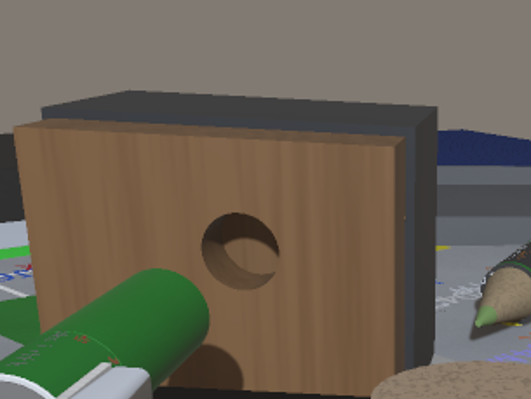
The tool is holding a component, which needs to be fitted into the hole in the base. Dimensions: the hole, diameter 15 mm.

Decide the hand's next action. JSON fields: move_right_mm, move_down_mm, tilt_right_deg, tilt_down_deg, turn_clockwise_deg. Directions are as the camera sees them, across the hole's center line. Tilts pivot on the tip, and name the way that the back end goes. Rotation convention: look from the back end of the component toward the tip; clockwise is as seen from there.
{"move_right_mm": 0.1, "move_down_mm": -0.2, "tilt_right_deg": 0, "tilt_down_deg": 0, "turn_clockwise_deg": 0}
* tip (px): [164, 313]
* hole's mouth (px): [240, 252]
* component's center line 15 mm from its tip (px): [127, 342]
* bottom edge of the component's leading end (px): [170, 358]
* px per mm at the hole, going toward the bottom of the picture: 5.2
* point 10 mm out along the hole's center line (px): [225, 264]
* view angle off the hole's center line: 20.2 degrees
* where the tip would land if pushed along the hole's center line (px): [239, 253]
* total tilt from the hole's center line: 0.1 degrees
